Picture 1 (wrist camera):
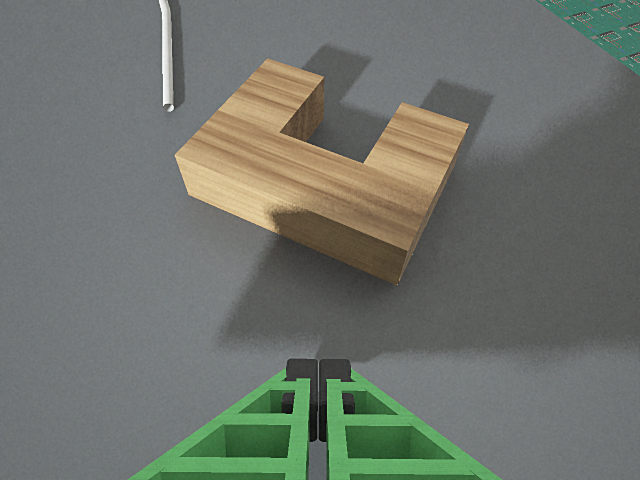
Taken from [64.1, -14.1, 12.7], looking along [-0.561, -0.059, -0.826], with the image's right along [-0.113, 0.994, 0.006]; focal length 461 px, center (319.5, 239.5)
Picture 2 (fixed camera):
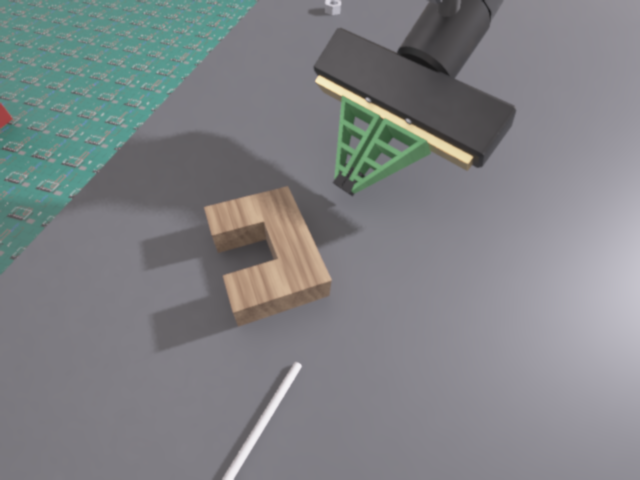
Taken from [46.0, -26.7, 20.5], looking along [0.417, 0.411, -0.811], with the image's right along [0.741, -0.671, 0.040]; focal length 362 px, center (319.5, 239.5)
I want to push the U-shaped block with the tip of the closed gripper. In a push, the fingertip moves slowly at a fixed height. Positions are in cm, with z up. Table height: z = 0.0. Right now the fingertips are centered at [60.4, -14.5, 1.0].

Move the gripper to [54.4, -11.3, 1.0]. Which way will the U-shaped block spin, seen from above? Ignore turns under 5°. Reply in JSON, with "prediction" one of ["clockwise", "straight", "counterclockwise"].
{"prediction": "counterclockwise"}

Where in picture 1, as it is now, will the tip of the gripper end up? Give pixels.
[435, 205]

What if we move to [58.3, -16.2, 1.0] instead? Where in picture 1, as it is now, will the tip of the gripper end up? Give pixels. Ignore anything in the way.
[265, 297]

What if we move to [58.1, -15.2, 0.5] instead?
[301, 303]
